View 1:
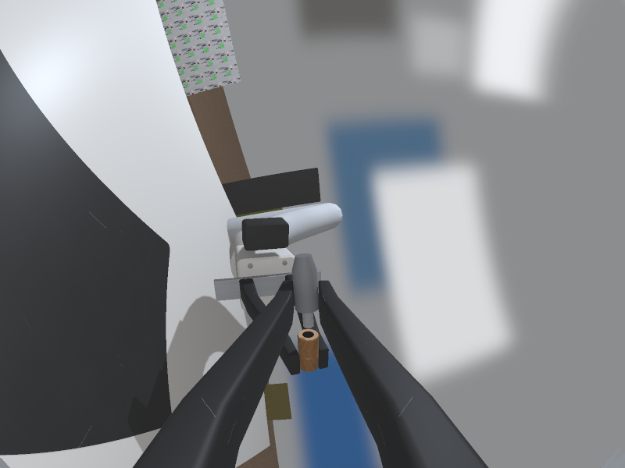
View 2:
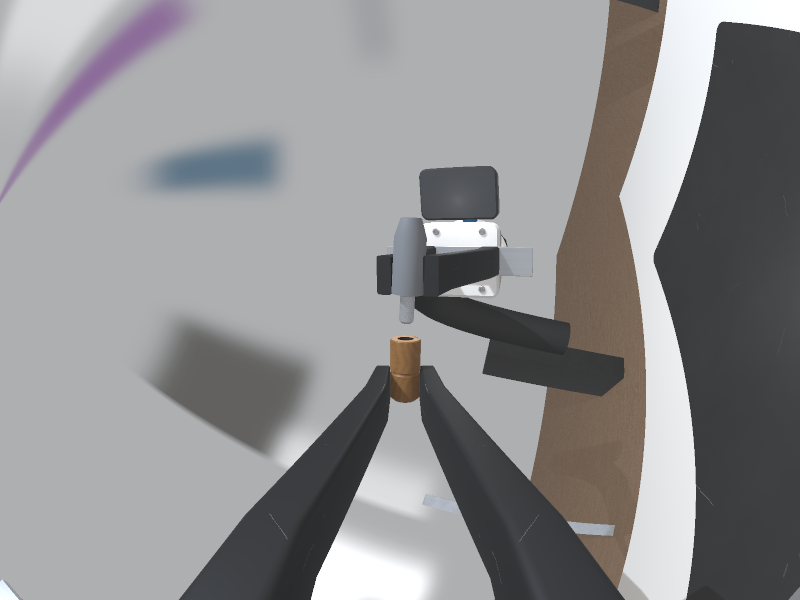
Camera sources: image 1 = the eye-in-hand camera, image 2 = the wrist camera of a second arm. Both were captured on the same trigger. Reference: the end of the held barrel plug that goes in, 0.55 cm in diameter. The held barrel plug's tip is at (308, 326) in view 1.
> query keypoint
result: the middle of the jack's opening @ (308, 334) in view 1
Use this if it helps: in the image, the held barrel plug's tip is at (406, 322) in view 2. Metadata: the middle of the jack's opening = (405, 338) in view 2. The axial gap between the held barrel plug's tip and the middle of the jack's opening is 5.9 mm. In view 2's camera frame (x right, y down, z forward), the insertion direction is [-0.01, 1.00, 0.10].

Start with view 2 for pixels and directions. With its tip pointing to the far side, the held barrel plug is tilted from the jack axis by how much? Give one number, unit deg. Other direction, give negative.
5
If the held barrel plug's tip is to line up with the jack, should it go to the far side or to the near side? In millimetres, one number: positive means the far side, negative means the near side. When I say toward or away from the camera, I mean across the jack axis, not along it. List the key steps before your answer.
View 2: tip at (406, 322), jack at (405, 338)
View 1: tip at (308, 326), jack at (308, 334)
Let g be the gap along the axis, d the offset away from view 2's camera, and s the offset to the right in view 2
s ≈ 0.1 mm
In view 2 it looks 6.0 mm out along the axis: 0.98 g + 0.21 d = 6.0
In view 1 it looks 4.0 mm out along the axis: 0.82 g - 0.55 d - 0.18 s = 4.0
Solving: g = 5.8 mm, d = 1.4 mm
Answer: -1.4
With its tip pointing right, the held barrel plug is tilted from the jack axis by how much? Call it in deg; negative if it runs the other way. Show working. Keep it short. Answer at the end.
Tip at (406, 322)
30 mm back along its center line: (410, 241)
If it were straight, that would be at (407, 241)
The difference has a component of 3.1 px right
At about 2.74 px/mm, that's 3.1 / 2.74 = 1.1 mm
Its tail end leans asin(1.1 / 30) = 2° that way, so its tip points left
Answer: -2
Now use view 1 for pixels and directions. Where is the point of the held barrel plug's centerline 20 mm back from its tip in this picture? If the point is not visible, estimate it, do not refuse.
(305, 291)
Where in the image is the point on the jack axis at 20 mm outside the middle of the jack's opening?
(307, 302)
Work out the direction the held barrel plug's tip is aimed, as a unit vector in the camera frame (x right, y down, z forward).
[0.06, 0.99, 0.15]
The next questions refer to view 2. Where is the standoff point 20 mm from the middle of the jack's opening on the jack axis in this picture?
(406, 285)
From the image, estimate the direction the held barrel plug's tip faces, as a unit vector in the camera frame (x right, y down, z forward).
[-0.05, 0.98, 0.18]
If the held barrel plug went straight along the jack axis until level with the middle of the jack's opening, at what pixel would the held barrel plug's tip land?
(406, 338)
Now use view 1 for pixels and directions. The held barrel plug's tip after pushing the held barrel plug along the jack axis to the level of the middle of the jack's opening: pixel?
(308, 335)
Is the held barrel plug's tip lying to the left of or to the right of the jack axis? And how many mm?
0.3 mm right
